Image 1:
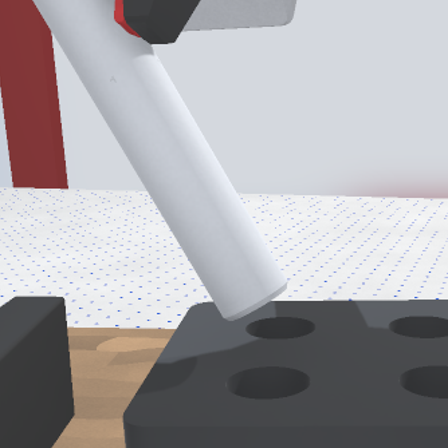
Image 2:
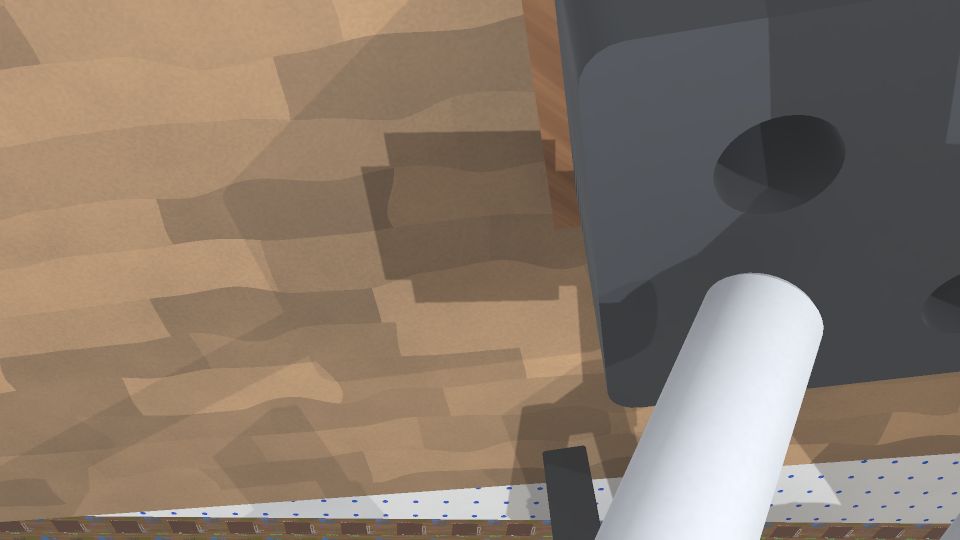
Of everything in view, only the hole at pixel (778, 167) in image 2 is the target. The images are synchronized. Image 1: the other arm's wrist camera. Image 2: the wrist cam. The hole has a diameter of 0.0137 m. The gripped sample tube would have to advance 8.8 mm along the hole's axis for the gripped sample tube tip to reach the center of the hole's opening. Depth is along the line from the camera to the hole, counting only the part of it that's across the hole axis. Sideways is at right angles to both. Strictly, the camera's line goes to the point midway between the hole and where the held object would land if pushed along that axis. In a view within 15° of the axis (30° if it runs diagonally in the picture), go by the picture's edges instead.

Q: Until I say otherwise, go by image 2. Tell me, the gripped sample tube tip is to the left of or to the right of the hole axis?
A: left
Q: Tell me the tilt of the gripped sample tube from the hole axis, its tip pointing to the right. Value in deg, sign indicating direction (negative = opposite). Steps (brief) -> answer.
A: Tip at [763, 312]
20 mm back along its center line: [710, 451]
If it were straight, that would be at [818, 474]
The difference has a component of 92.4 px to the left
At about 10.77 px/mm, that's 92.4 / 10.77 = 8.6 mm
Its tail end leans asin(8.6 / 20) = 25° that way, so its tip points to the right
Answer: +25
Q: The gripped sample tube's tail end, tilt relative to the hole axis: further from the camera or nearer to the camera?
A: nearer
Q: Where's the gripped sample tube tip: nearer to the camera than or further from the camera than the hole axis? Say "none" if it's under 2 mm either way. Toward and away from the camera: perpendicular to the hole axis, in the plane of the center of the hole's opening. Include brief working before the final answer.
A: Image 2: tip at [763, 312], hole at [778, 167]
Image 1: tip at [258, 303], hole at [280, 327]
Let g be the gap along the axis, d the offset away from image 2's camera, and s the offset to the right in image 2
s ≈ -6.7 mm
In image 2 it looks 14.3 mm out along the axis: 0.7 g + 0.71 d + 0.04 s = 14.3
In image 1 it looks 4.3 mm out along the axis: 0.95 g - 0.31 d + 0.07 s = 4.3
Solving: g = 8.9 mm, d = 11.8 mm
Answer: further
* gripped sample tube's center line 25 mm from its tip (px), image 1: [184, 178]
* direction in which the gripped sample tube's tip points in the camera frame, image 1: [0.49, 0.86, 0.15]
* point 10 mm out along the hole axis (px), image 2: [806, 233]
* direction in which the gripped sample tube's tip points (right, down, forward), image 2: [0.47, -0.64, 0.61]
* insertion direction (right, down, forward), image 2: [-0.02, -0.73, 0.68]
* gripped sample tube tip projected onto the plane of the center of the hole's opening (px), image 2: [744, 255]
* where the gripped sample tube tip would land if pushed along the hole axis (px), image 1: [260, 351]
